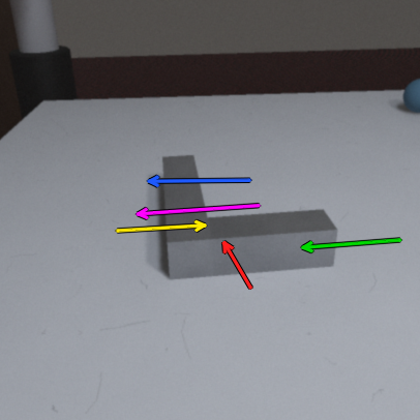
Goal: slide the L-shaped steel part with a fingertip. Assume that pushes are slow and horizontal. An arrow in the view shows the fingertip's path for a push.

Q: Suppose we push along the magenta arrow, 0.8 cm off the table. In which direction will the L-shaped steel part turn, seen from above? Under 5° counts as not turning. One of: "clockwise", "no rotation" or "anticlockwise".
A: anticlockwise
